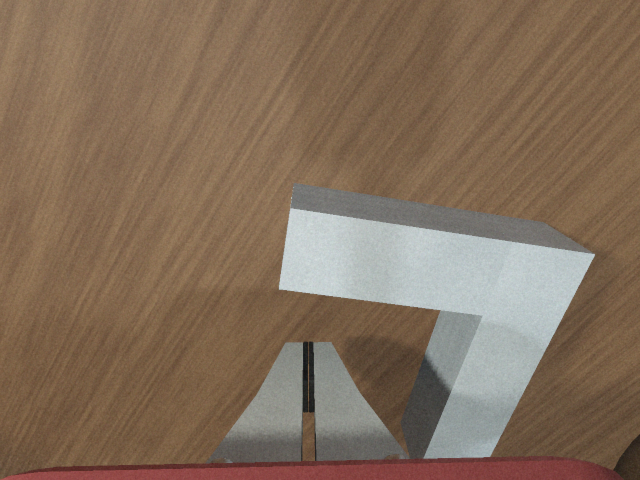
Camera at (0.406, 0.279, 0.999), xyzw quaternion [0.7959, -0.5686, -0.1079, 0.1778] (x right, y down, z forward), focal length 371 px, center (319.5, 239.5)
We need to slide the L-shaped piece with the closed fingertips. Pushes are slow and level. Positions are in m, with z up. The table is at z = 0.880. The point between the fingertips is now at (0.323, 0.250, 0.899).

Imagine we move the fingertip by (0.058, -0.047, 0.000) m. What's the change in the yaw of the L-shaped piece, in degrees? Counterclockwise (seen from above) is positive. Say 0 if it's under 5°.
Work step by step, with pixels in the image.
The push goes from (308, 355) to (516, 248).
In the image, it goes mostly right.
The center of mass is at (444, 319). Projected to the push's height, it's at (451, 330).
The push's line passes above the center of mass.
Pushing right, above the center of mass, turns it clockwise.
Answer: -32
